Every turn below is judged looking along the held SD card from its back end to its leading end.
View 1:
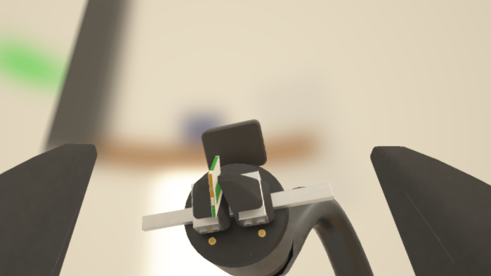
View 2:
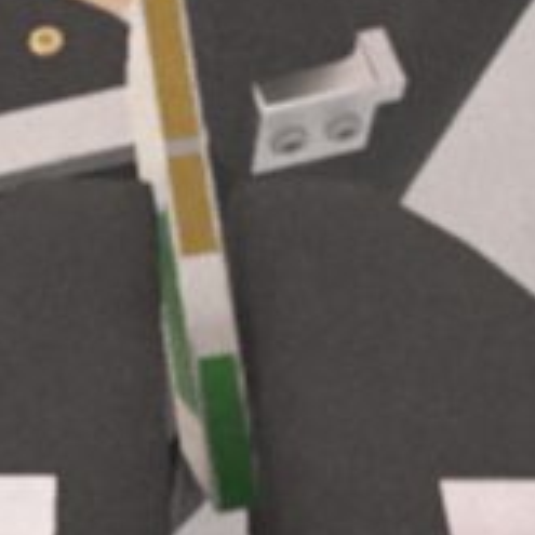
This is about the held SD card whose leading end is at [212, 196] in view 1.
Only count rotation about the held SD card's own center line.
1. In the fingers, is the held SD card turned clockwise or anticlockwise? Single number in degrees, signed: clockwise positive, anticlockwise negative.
-9

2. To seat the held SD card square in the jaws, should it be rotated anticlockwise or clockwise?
clockwise

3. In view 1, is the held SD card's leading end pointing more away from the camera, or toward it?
toward
